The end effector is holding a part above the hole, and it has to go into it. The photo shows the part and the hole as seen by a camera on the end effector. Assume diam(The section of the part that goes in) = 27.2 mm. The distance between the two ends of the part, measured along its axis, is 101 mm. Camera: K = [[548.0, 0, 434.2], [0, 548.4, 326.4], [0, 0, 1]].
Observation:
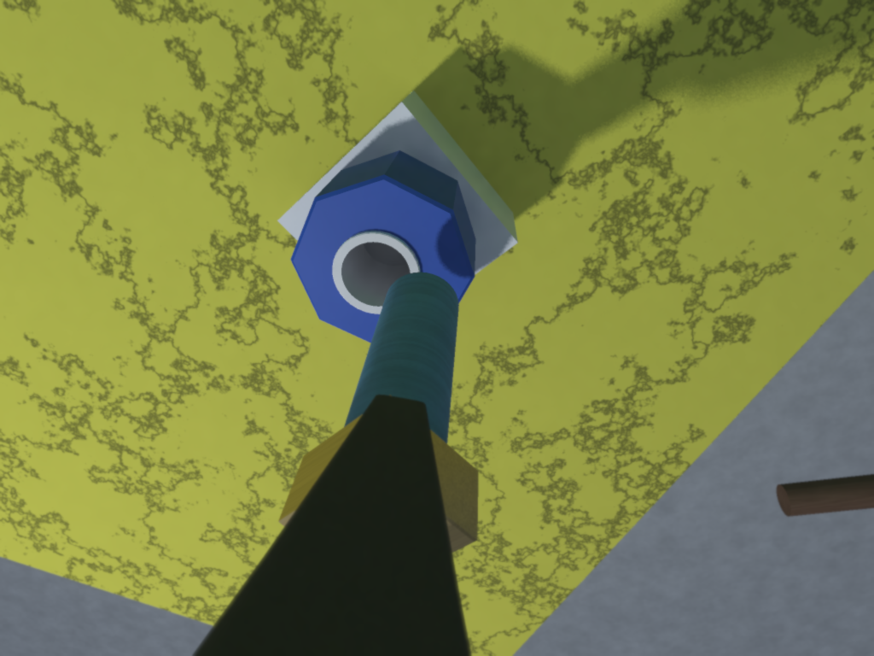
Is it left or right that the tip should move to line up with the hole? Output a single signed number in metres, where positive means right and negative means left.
-0.0206
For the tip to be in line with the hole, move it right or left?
Left
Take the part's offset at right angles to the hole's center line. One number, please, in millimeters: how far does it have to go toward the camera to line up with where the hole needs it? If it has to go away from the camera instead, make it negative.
-7.6 mm
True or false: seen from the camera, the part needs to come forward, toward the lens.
False
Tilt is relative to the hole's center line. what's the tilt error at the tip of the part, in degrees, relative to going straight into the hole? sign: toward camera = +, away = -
+3°
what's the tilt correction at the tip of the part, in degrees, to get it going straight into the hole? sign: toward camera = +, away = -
-3°
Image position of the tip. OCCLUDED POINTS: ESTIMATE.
(422,302)
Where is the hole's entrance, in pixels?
(375,275)
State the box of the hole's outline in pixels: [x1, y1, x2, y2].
[341, 242, 410, 306]
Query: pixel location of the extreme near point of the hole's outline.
(384,243)
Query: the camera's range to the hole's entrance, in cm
23.0 cm
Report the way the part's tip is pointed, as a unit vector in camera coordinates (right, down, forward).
[0.08, -0.53, 0.84]
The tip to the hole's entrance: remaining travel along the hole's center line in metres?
0.0261 m
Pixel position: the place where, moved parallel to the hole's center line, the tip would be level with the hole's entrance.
(428,274)
